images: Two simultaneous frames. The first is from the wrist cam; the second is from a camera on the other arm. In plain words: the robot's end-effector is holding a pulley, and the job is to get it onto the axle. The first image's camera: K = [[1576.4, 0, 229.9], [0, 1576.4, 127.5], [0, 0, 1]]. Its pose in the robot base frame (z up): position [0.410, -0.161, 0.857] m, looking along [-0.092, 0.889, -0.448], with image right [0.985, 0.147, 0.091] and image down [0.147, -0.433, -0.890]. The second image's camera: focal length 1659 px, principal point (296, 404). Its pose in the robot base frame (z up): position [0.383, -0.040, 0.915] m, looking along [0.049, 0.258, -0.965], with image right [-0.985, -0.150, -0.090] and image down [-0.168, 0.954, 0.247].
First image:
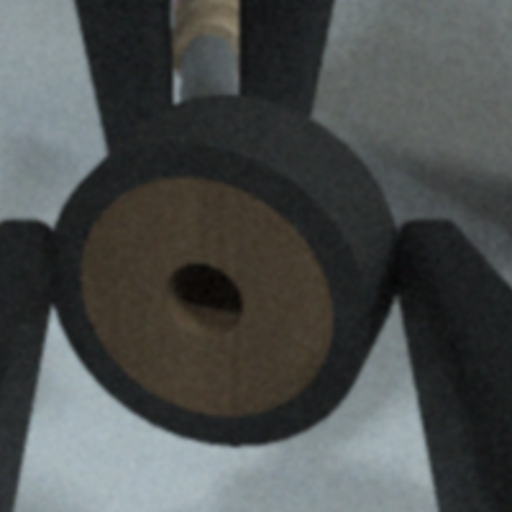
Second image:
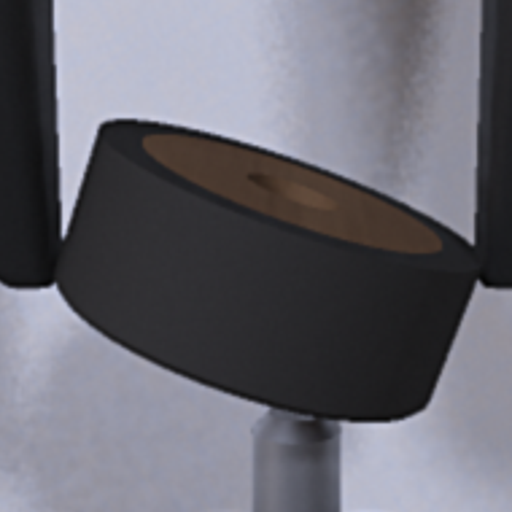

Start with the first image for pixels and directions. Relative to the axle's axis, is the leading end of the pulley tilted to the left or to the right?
Right
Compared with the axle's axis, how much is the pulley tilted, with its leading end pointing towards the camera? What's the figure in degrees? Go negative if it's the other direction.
2
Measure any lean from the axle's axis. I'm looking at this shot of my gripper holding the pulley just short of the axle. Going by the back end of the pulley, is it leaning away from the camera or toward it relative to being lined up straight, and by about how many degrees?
Away from the camera, 2°
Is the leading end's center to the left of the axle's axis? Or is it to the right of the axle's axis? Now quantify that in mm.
Right, 5.1 mm
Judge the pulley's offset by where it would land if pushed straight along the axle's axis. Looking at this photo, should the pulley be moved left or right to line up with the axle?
It should be moved left.
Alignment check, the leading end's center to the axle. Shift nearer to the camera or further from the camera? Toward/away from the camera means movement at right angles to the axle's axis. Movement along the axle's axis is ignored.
Further
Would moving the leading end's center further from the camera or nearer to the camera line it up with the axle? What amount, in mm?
Further, 2.9 mm
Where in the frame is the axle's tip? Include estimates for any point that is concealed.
(204, 233)
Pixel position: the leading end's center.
(247, 240)
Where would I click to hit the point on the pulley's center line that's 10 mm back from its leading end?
(218, 280)
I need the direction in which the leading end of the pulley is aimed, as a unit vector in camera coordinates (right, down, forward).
[0.33, -0.37, 0.87]
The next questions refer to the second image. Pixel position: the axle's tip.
(296, 411)
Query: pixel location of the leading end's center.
(241, 339)
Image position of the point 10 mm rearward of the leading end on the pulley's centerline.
(276, 239)
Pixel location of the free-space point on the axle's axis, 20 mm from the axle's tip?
(296, 207)
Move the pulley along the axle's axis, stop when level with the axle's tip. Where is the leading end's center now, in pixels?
(242, 422)
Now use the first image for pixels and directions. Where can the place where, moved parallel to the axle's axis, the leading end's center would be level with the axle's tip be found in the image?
(246, 211)
